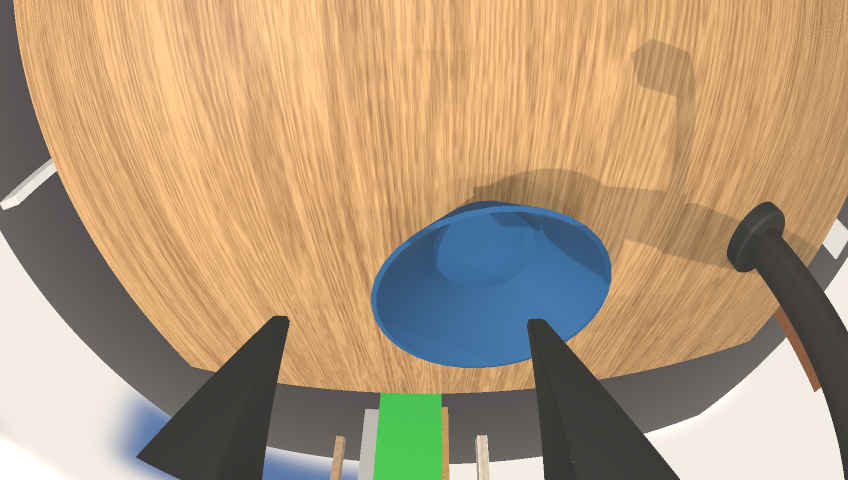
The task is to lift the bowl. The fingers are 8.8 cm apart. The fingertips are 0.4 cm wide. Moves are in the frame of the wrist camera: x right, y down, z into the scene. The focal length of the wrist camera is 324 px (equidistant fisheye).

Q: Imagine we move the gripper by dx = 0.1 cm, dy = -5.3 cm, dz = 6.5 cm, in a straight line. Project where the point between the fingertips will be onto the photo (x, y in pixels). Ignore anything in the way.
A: (414, 196)

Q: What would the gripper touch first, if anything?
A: The bowl

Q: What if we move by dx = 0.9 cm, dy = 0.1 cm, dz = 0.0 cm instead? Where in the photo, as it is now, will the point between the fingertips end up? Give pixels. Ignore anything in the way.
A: (429, 327)

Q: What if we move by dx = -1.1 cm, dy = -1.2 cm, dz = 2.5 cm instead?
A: (382, 281)

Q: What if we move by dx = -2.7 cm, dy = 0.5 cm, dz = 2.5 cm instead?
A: (345, 318)

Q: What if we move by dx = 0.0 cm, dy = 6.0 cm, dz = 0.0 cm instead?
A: (407, 459)

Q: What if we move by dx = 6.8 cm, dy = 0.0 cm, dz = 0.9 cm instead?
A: (575, 312)

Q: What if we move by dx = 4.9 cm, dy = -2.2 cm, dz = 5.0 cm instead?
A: (506, 254)

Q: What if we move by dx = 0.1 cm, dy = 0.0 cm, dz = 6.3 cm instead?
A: (412, 294)

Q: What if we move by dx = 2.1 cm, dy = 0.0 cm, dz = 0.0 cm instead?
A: (465, 323)
